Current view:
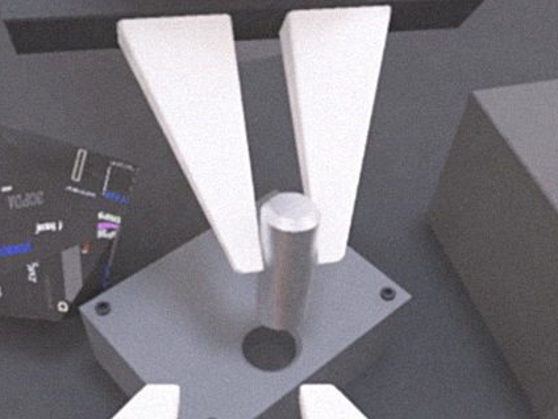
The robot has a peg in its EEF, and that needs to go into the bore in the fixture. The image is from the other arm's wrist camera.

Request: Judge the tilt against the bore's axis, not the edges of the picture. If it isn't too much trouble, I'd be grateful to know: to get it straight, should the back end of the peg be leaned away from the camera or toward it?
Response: Toward
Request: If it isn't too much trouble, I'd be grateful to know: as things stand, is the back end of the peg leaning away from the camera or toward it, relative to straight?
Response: Away
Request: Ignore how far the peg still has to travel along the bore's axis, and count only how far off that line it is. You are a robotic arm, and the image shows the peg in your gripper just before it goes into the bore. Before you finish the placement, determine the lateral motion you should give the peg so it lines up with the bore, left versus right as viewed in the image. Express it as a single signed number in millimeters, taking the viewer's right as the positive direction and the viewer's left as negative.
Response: -2 mm
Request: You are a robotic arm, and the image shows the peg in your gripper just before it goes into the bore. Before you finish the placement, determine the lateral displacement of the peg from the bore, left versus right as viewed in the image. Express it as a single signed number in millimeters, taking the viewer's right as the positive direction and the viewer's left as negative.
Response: +2 mm
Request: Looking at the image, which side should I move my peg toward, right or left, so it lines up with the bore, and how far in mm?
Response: Left, 2 mm
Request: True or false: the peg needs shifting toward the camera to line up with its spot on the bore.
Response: True
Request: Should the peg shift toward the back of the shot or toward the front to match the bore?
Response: Toward the front
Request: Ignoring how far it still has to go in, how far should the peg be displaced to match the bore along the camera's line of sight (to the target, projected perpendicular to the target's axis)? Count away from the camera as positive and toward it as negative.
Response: -3 mm
